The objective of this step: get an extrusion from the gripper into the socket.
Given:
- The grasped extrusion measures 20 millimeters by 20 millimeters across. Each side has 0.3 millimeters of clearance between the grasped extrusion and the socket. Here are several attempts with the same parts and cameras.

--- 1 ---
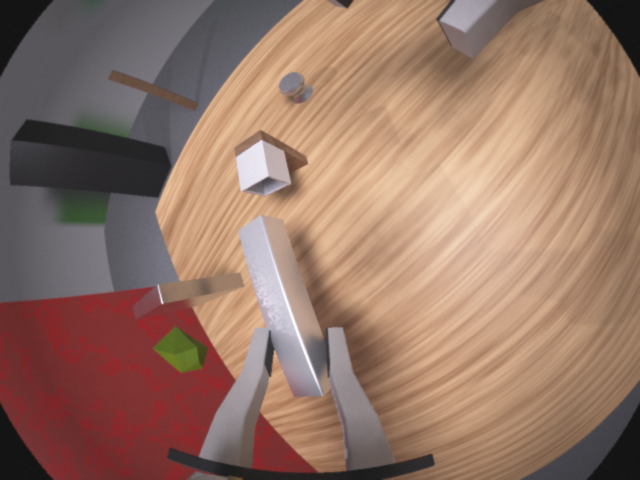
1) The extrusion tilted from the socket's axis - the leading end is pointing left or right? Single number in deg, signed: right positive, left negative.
-4

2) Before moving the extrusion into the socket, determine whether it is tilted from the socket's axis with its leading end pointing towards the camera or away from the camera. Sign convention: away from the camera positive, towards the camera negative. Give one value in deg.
8

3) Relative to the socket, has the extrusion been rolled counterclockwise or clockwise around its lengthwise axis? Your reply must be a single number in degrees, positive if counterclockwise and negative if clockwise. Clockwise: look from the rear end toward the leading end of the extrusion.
0

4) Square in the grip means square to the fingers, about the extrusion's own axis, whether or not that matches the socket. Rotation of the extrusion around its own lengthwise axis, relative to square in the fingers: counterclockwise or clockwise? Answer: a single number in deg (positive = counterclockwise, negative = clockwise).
31
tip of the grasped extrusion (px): x=260, y=225

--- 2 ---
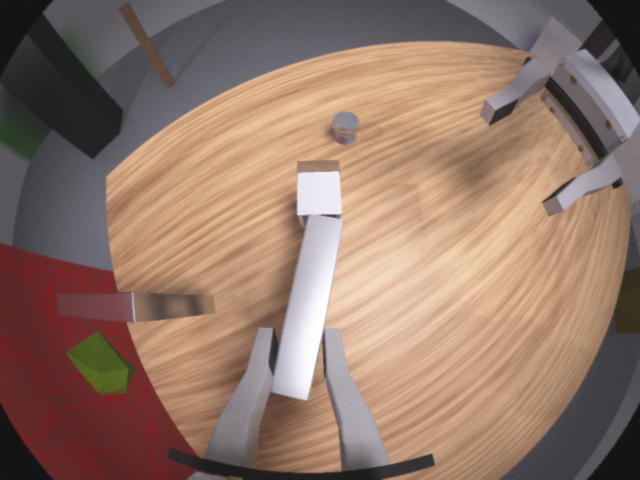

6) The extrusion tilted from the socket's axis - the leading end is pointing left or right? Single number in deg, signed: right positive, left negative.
12

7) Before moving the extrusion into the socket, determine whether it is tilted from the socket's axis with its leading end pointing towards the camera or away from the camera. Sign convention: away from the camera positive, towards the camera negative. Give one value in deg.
6

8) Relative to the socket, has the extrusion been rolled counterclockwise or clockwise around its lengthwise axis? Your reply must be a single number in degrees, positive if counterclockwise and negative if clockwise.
0

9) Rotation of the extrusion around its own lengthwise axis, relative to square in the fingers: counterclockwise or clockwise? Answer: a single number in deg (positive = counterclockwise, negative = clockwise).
2
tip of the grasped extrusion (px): x=326, y=223

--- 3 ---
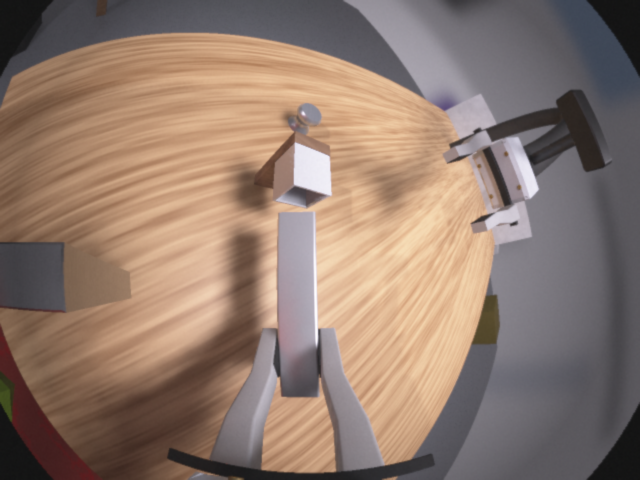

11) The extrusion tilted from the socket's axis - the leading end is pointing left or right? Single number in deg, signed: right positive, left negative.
0

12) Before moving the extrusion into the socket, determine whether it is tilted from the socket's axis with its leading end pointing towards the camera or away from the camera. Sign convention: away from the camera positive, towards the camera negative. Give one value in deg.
0

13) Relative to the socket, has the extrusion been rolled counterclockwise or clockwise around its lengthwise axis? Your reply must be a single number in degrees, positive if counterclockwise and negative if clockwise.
36

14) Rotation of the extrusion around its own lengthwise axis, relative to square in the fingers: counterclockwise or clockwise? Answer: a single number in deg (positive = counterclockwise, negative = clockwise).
0
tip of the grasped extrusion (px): x=297, y=218
